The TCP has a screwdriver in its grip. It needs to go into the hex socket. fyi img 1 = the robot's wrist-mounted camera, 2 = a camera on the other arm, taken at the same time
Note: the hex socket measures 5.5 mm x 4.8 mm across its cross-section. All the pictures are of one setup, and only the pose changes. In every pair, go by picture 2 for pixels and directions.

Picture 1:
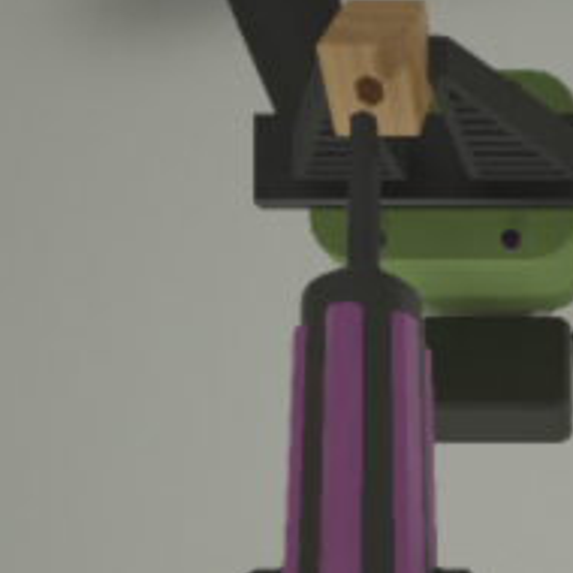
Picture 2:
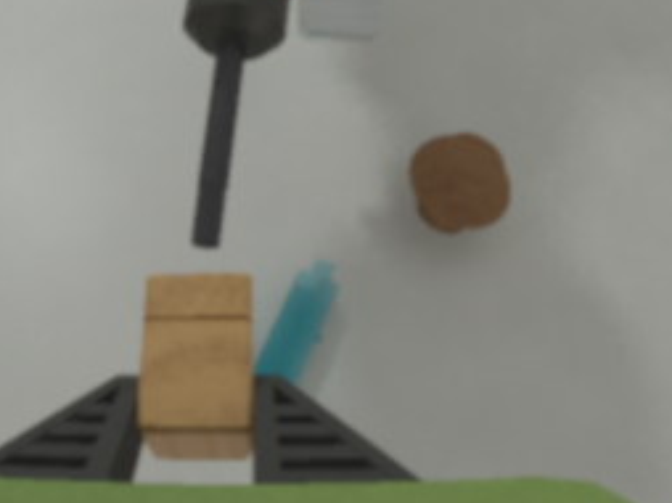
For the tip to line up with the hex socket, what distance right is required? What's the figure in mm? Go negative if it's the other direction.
0
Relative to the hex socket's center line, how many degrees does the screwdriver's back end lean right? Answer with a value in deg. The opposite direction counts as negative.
5
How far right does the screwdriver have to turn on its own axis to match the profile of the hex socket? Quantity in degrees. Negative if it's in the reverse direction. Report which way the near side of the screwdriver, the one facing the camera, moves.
3
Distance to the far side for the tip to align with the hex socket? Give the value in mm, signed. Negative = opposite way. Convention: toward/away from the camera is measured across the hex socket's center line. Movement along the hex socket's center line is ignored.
2
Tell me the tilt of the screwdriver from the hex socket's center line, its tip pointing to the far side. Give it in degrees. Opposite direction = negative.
21
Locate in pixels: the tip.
[205, 246]

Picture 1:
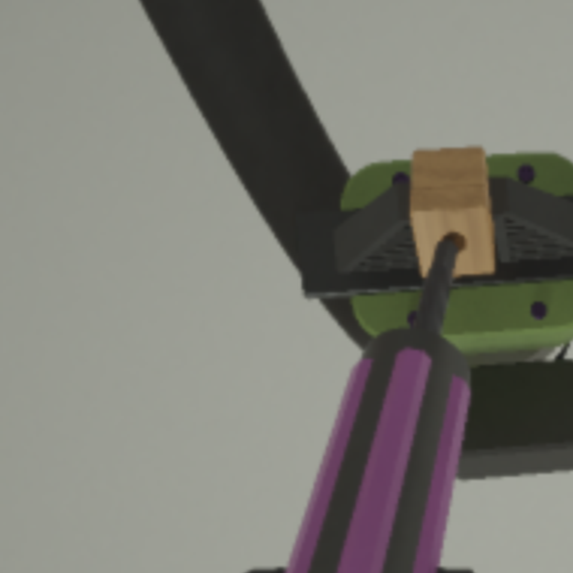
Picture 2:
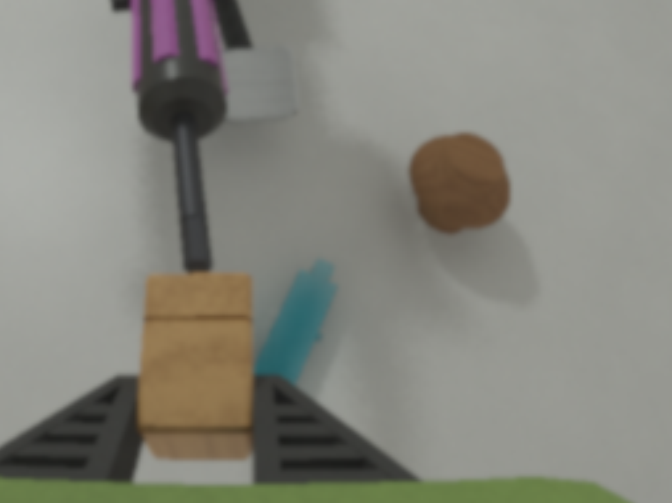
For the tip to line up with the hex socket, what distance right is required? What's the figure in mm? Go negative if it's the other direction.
1
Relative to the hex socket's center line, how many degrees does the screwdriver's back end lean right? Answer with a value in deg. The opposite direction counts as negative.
-7
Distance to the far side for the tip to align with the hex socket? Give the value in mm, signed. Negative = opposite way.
-4
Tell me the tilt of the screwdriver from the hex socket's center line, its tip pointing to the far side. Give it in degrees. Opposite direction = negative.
-5
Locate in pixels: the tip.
[198, 269]

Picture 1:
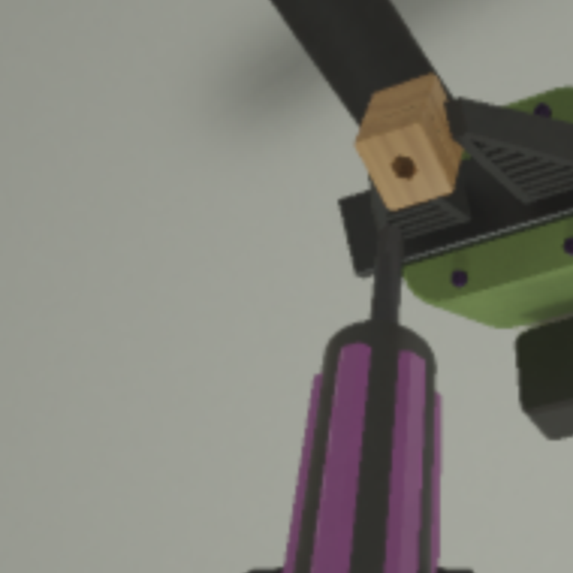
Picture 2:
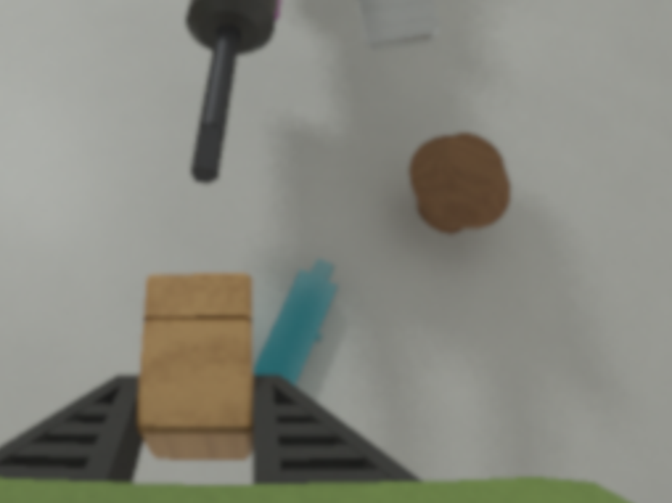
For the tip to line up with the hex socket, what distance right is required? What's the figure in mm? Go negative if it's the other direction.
0
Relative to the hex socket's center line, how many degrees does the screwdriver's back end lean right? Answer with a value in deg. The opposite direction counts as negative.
5
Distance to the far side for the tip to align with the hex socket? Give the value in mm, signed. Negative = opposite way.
3
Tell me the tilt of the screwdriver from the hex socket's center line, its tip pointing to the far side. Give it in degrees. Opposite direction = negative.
4
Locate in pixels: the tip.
[204, 177]

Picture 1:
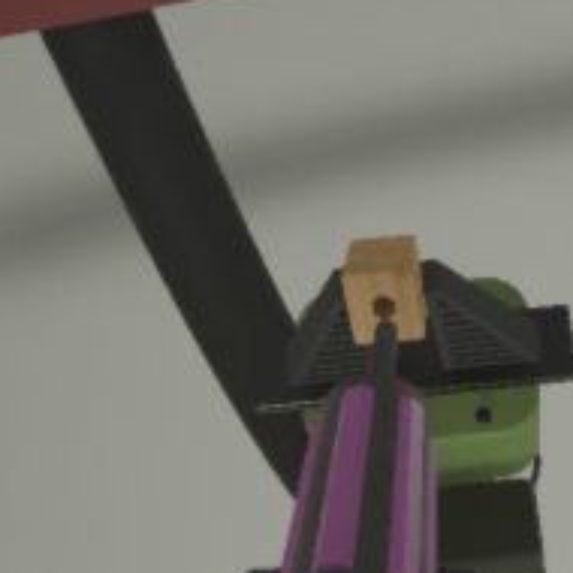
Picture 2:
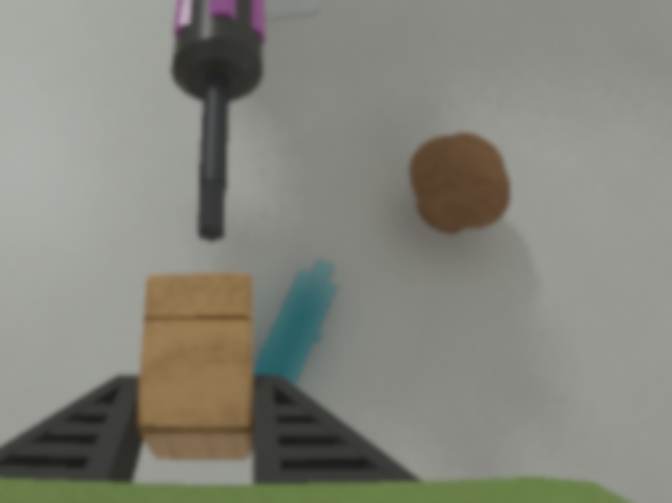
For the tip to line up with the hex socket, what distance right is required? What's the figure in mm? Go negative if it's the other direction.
-1
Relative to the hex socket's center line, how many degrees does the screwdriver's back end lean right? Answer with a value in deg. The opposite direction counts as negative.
0
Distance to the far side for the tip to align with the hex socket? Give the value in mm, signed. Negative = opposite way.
0
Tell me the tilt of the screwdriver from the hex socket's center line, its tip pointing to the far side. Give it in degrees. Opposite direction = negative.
0
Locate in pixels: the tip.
[210, 235]
